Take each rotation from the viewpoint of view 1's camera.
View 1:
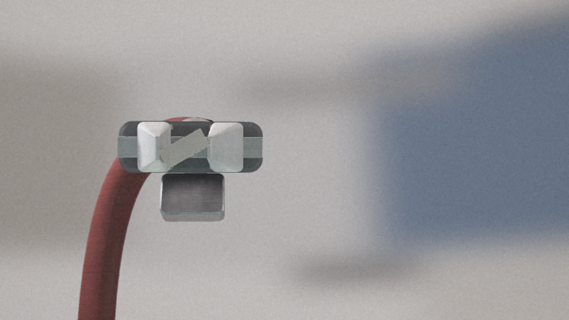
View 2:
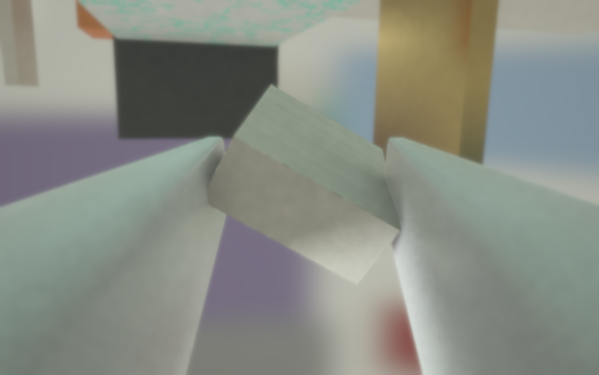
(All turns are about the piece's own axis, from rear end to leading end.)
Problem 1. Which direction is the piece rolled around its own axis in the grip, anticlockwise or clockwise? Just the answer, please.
anticlockwise
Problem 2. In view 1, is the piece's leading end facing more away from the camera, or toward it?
toward
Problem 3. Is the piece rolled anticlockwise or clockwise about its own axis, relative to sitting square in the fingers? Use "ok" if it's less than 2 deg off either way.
anticlockwise
